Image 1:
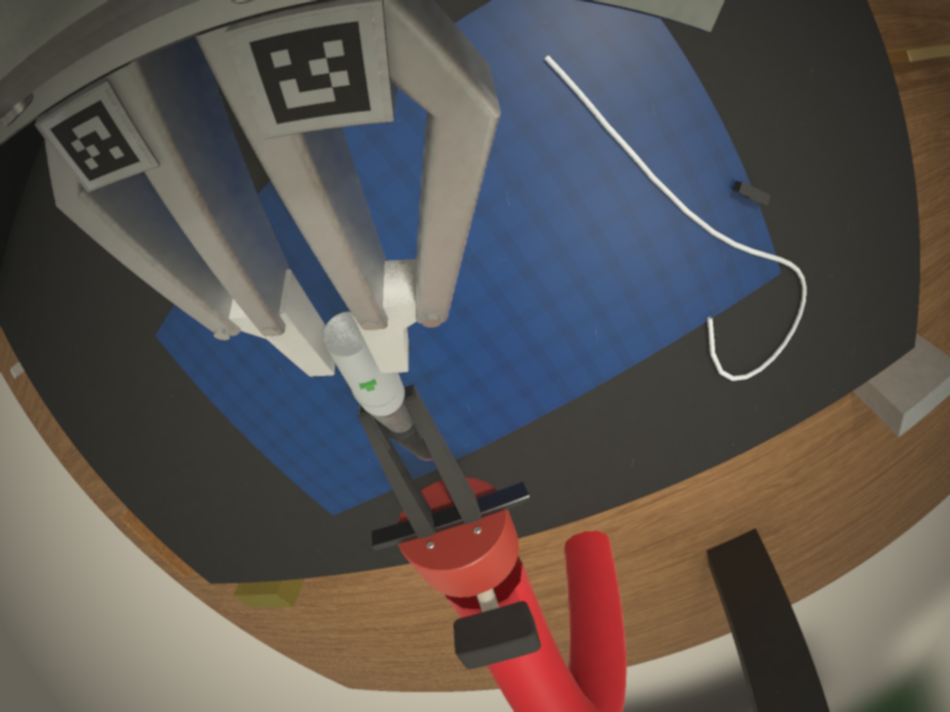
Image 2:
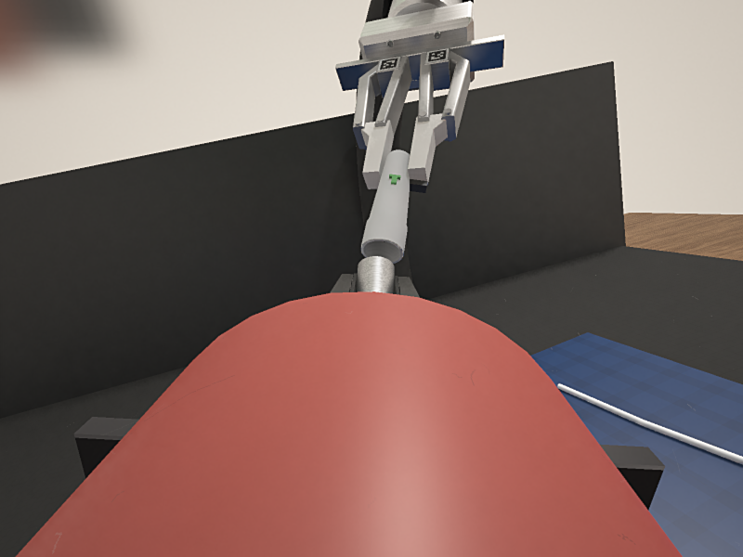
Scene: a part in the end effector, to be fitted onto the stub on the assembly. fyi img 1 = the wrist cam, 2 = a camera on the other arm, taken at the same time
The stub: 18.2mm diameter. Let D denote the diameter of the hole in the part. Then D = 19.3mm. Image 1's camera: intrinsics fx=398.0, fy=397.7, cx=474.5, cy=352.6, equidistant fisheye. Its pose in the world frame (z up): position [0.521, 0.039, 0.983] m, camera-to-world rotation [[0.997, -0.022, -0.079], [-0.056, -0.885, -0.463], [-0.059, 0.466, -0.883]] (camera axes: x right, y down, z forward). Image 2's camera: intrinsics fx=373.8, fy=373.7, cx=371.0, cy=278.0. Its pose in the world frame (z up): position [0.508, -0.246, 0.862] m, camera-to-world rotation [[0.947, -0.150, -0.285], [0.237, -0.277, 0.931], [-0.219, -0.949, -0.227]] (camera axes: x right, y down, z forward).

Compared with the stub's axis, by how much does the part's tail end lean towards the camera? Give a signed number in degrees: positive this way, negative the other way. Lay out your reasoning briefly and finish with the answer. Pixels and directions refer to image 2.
Leading end at (382, 252)
50 mm back along its center line: (394, 183)
If it were straight, that would be at (384, 187)
The difference has a component of 4.8 px closer to the camera
At about 1.34 px/mm, that's 4.8 / 1.34 = 3.6 mm
Its tail end leans asin(3.6 / 50) = 4° that way, so its leading end points farther from the camera
Answer: +4
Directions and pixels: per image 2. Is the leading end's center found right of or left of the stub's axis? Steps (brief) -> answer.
Leading end at (382, 252), stub at (376, 267)
Gap along the axis ≈ 10.0 mm
Pushed straight on, it lands at (381, 268)
Its miss has a component of 5.3 px right
Scale that way ≈ 2.01 px/mm
Offset = 5.3 / 2.01 = 2.6 mm
Answer: right
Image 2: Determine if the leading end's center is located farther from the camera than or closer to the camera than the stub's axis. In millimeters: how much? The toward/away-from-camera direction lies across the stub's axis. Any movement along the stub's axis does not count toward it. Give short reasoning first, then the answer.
Image 2: leading end at (382, 252), stub at (376, 267)
Image 1: leading end at (381, 393), stub at (382, 401)
Let g be the gap along the axis, d the offset away from image 2's camera, and s the offset to the right in image 2
s ≈ 2.6 mm
In image 2 it looks 8.0 mm out along the axis: 0.8 g - 0.61 d + 0.01 s = 8.0
In image 1 it looks 2.9 mm out along the axis: 0.41 g + 0.8 d - 0.45 s = 2.9
Solving: g = 10.0 mm, d = 0.0 mm
Answer: 0.0 mm
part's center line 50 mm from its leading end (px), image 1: (359, 356)
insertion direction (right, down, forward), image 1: [0.08, 0.40, 0.91]
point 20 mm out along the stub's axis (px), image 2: (377, 237)
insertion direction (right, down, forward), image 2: [-0.05, 0.81, -0.58]
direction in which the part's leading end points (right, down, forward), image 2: [-0.16, 0.84, -0.52]
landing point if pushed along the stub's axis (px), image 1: (387, 399)
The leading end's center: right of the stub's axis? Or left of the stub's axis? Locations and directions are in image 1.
right
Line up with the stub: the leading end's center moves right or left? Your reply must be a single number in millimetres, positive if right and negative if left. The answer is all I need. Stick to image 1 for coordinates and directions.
-2.5
